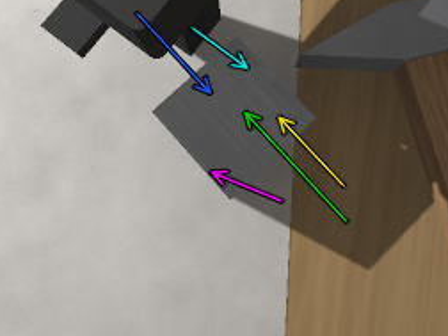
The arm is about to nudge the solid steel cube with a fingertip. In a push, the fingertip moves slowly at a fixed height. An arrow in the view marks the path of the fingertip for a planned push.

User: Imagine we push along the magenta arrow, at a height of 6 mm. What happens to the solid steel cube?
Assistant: It slides, and turns clockwise by about 30° (seen from above).

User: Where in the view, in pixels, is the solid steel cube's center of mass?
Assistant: (234, 121)

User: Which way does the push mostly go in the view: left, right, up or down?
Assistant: left

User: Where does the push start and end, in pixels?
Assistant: From (281, 201) to (212, 172)
